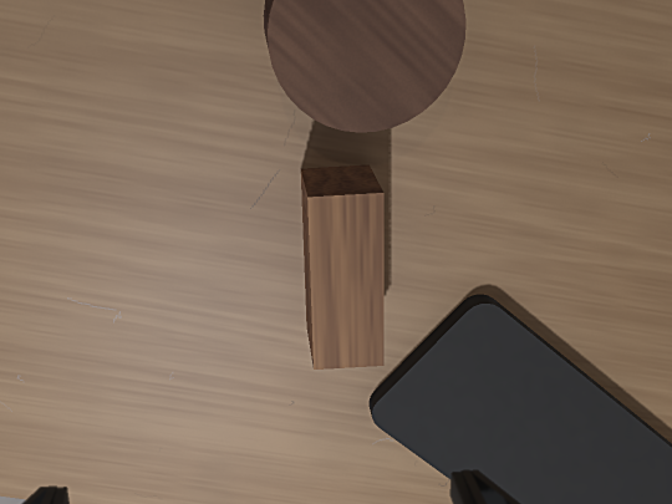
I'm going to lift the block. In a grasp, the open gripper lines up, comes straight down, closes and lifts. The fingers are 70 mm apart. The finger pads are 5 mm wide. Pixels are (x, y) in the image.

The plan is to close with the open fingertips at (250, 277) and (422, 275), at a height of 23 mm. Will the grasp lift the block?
Yes
